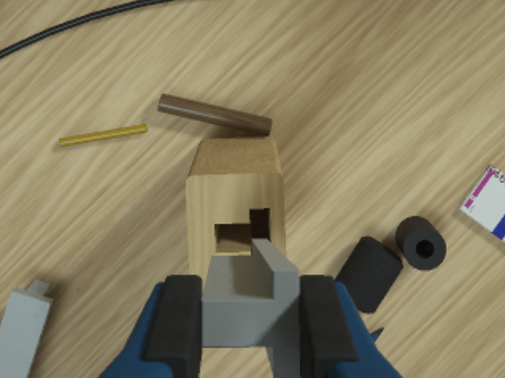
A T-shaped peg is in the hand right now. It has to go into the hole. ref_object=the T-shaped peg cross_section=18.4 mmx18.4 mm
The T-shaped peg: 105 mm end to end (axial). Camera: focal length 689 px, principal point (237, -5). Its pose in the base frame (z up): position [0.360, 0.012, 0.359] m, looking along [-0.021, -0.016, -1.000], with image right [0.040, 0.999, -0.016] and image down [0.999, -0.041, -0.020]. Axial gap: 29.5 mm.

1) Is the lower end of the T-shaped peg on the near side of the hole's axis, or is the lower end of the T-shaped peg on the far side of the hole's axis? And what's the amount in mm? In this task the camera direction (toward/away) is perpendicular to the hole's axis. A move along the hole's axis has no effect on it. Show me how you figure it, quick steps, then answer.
Tip at (239, 268), hole at (242, 237)
Gap along the axis ≈ 29.5 mm
Pushed straight in, it lands at (240, 238)
Its miss has a component of 1.0 px to the far side
Scale that way ≈ 2.7 px/mm
Offset = 1.0 / 2.7 = 0.4 mm
So: far side, 0.4 mm
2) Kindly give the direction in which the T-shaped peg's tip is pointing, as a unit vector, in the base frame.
[0.26, -0.04, -0.96]
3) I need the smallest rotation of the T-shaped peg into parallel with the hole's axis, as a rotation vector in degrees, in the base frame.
[3, 15, 0]
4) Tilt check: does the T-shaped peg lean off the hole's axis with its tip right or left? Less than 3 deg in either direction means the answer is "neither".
neither
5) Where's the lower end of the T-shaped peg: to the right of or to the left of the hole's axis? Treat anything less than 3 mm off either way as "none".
none
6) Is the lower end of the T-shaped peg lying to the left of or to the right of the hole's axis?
left
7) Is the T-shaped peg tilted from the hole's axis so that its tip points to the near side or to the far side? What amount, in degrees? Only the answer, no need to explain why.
far side, 15 deg
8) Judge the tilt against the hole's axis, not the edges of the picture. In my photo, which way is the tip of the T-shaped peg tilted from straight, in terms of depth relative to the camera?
Away from the camera
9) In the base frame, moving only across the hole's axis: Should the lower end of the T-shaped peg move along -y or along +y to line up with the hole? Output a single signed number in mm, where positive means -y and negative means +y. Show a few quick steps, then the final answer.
Move right ≈ 0.9 mm, along [0.07, 1.00, 0.00]
Move to the far side ≈ -0.4 mm, along [1.00, -0.07, 0.00]
y: 0.9 × 1.0 + -0.4 × -0.07 = 0.9 mm
So: -0.9
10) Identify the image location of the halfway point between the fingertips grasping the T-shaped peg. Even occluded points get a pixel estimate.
(249, 314)
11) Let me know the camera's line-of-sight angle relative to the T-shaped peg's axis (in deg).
5 deg
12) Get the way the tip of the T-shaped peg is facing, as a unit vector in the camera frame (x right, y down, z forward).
[-0.02, 0.28, 0.96]
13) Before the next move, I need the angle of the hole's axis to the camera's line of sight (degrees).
18 deg
